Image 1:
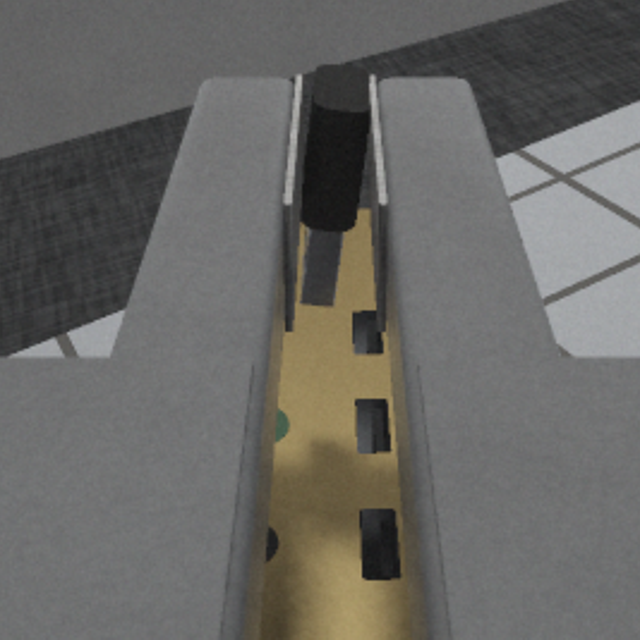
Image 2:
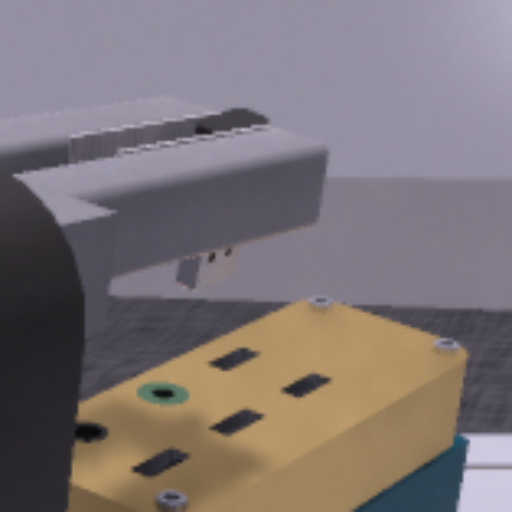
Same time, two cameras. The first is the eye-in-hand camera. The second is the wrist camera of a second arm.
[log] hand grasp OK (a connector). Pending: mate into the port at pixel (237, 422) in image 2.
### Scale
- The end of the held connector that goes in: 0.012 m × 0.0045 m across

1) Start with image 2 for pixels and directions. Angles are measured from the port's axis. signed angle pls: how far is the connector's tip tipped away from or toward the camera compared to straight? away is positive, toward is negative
+4.0°

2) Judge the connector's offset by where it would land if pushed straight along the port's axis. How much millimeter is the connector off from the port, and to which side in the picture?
8.3 mm to the left

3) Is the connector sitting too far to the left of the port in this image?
Yes

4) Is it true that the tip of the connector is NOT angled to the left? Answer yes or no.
no

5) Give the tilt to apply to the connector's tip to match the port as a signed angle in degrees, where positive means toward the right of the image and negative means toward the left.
+5.3°

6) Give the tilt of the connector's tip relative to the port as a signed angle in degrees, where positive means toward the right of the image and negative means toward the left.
-5.3°

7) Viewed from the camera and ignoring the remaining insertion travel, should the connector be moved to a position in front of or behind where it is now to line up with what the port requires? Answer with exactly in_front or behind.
in_front
